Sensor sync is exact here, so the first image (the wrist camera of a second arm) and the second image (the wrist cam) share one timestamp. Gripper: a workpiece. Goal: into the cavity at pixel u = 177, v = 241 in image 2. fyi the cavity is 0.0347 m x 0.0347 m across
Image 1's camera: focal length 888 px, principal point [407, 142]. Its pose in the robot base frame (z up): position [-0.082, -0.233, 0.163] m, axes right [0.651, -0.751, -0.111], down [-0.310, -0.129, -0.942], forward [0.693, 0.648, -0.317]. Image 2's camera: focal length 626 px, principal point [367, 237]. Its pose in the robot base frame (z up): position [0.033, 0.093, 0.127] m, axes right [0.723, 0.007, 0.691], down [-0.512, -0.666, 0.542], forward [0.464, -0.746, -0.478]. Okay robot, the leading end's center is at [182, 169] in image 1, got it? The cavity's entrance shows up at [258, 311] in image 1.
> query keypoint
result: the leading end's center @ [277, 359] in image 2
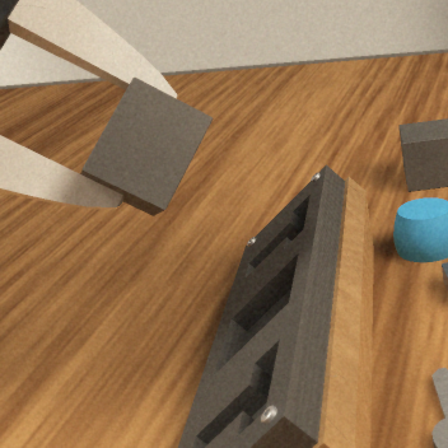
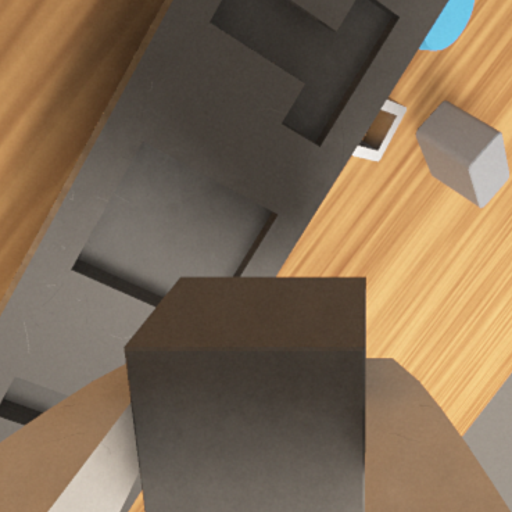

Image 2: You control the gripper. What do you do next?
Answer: Swing the workpiece's back end 13° to the right, pivoting on its leading end. Turn it 33° clockwise, as seen from its back end. Move the workpiece 19.0 mm to the left and 5.2 mm nearer to the camera. Then push it straight in.
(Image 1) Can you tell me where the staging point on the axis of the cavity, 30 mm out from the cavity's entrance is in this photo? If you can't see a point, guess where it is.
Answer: [186, 253]
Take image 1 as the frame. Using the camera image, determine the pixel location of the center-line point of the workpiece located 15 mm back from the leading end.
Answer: [138, 146]
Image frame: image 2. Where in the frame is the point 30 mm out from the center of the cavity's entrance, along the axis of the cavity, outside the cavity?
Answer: [168, 293]
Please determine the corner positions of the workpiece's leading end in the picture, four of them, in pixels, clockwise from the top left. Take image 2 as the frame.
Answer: [180, 276], [366, 276], [366, 435], [195, 435]
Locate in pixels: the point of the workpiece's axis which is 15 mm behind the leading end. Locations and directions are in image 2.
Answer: [263, 407]
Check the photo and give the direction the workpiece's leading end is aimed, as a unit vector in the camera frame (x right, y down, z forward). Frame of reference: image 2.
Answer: [0.00, -0.29, 0.96]
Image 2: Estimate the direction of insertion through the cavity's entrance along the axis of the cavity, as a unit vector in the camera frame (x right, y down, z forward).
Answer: [-0.23, -0.33, 0.92]
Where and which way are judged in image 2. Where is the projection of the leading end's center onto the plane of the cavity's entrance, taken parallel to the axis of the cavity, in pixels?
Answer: [258, 259]
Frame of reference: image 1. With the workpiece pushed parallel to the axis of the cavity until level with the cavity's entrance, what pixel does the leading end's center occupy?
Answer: [298, 265]
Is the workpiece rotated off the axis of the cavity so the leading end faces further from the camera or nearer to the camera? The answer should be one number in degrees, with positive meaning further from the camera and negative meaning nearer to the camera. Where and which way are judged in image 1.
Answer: -1
